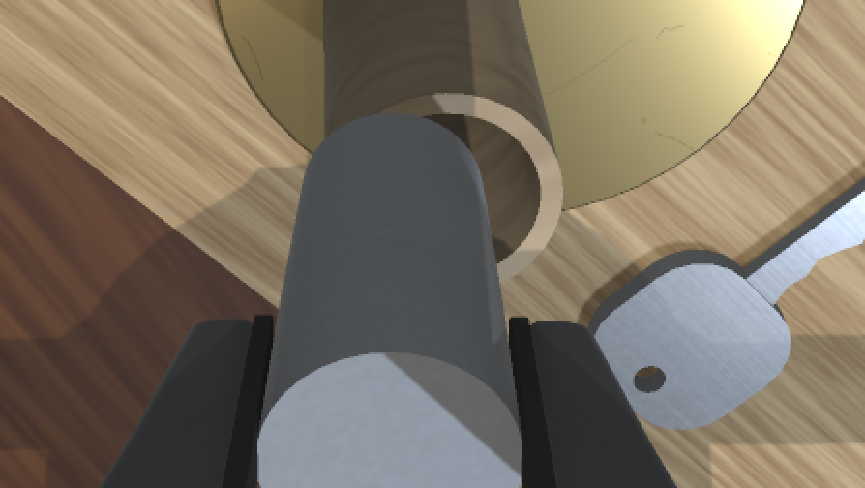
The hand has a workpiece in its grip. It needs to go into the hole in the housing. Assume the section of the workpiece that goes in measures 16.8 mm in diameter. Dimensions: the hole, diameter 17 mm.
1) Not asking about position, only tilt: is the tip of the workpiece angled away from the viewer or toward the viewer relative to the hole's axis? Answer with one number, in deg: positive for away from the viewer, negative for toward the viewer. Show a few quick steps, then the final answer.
If it were straight, the workpiece would be seen about 32° from end-on
It's seen about 32° from end-on
Its back end leans 32 - 32 = 0°
So: 0
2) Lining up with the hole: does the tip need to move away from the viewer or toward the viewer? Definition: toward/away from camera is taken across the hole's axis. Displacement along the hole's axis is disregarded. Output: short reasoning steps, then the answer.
Tip at [392, 191], hole at [444, 198]
Gap along the axis ≈ 4.3 mm
Pushed straight in, it lands at [390, 165]
Its miss has a component of 38.4 px toward the viewer
Scale that way ≈ 9.86 px/mm
Offset = 38.4 / 9.86 = 3.9 mm
So: away
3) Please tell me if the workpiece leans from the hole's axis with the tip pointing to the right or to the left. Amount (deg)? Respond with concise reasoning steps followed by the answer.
Tip at [392, 191]
30 mm back along its center line: [390, 424]
If it were straight, that would be at [409, 424]
The difference has a component of 19.4 px to the left
At about 14.61 px/mm, that's 19.4 / 14.61 = 1.3 mm
Its back end leans asin(1.3 / 30) = 2° that way, so its tip points to the right
So: right, 2°
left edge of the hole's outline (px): [347, 208]
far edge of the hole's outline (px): [451, 279]
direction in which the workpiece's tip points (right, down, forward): [-0.01, -0.41, 0.91]
